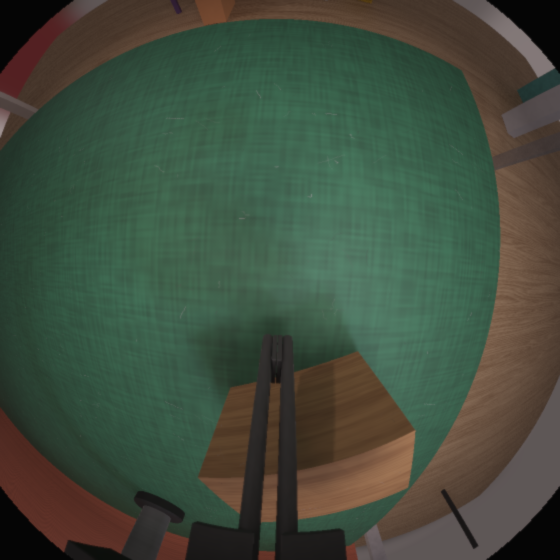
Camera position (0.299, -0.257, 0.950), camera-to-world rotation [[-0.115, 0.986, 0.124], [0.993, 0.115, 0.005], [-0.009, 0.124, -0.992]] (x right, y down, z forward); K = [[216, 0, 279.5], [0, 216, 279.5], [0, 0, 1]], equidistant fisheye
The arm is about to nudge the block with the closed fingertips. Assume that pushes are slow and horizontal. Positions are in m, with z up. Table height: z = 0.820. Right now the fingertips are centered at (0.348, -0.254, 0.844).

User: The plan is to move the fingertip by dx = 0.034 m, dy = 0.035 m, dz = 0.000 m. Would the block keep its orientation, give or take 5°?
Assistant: No.
